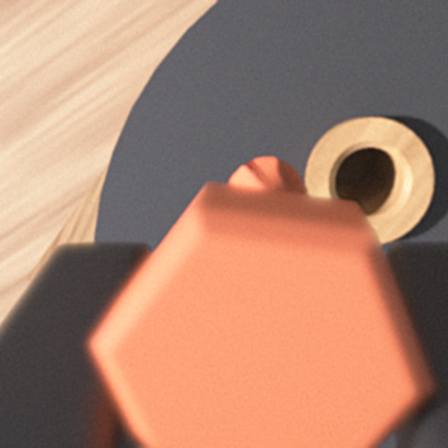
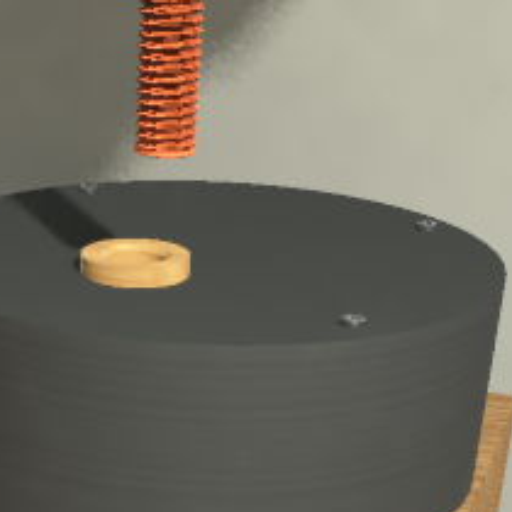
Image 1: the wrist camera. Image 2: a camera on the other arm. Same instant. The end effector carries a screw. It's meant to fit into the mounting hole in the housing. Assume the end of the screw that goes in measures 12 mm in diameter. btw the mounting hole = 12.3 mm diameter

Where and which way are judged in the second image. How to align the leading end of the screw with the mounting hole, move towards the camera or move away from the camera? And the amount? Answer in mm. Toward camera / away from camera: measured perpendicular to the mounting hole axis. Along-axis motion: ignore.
17 mm away
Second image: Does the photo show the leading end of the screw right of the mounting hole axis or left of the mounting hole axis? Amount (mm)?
5 mm right
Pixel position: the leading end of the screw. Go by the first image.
(267, 197)
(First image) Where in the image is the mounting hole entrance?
(370, 183)
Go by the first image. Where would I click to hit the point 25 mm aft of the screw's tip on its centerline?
(266, 233)
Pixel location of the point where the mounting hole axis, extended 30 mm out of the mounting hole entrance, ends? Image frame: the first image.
(397, 214)
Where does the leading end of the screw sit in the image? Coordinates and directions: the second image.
(164, 151)
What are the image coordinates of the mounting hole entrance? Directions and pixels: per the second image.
(135, 253)
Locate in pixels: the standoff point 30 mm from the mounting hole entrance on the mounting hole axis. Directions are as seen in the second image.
(141, 98)
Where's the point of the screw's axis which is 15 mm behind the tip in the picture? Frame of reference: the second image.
(168, 66)
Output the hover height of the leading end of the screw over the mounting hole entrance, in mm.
24
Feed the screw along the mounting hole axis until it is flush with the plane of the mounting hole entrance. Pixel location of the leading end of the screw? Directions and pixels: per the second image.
(159, 278)
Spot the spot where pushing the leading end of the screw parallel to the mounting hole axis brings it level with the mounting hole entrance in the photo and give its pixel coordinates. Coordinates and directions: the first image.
(267, 175)
